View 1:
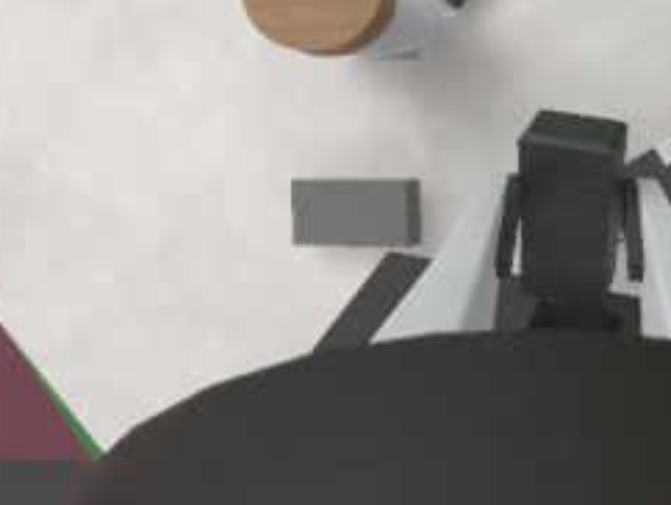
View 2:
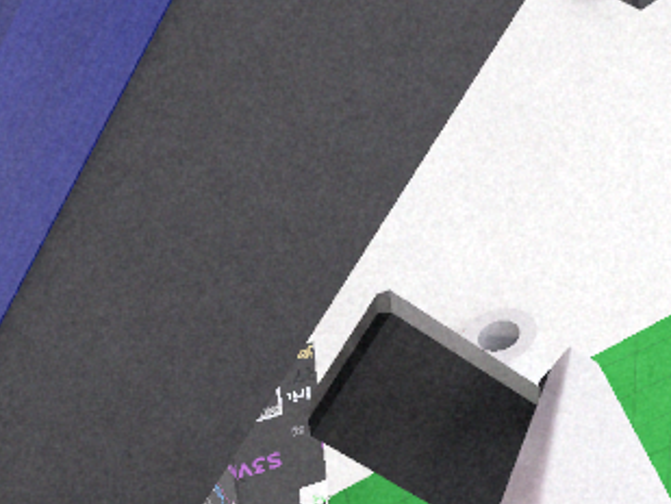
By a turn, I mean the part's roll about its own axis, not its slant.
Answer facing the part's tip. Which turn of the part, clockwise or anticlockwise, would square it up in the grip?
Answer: Clockwise

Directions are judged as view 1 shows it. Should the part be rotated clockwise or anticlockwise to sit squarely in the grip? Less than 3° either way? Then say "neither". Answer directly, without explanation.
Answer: Anticlockwise
